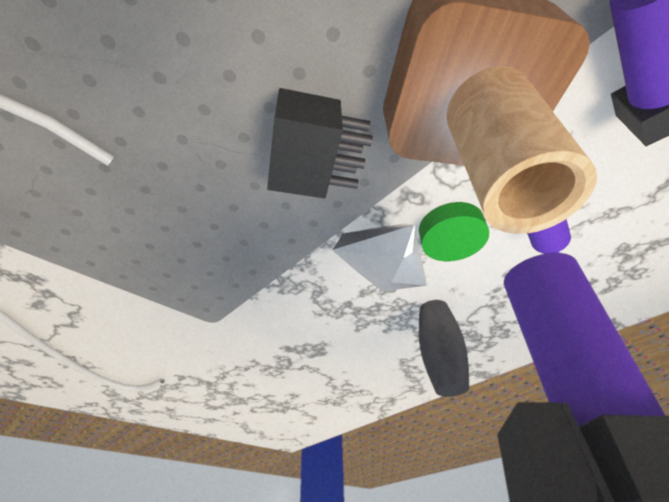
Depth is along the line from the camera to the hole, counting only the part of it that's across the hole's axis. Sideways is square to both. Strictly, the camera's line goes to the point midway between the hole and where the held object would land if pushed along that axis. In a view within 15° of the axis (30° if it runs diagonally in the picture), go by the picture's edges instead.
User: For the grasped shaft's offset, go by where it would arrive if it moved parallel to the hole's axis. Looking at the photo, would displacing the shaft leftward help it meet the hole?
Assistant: No

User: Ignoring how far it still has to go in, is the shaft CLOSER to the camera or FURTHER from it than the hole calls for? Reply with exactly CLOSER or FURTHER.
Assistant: FURTHER

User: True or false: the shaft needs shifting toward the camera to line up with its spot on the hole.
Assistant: True

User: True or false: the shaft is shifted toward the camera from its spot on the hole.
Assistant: False
